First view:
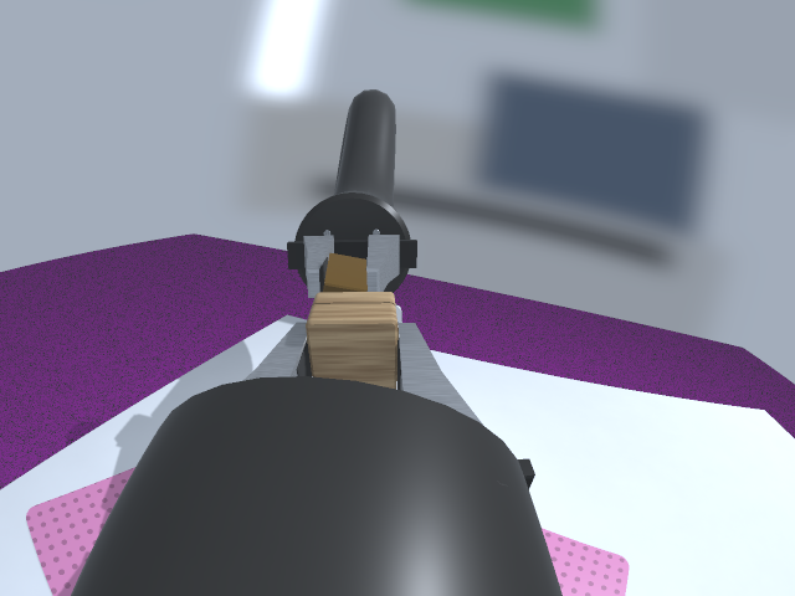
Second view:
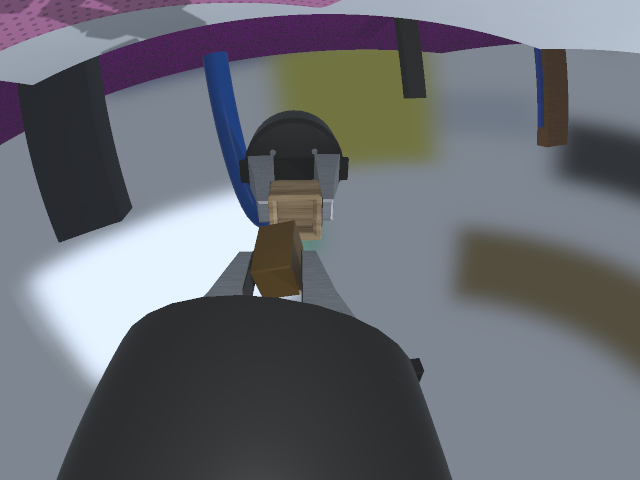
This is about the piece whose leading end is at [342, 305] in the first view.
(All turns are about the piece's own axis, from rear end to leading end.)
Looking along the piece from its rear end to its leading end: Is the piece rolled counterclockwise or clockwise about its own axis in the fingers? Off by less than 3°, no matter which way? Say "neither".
Counterclockwise

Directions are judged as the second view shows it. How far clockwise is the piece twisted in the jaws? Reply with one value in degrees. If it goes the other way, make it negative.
-13

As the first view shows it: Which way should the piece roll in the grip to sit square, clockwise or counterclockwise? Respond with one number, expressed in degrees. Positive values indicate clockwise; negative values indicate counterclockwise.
-13

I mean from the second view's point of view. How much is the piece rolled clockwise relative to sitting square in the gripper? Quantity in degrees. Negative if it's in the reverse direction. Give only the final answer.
-13
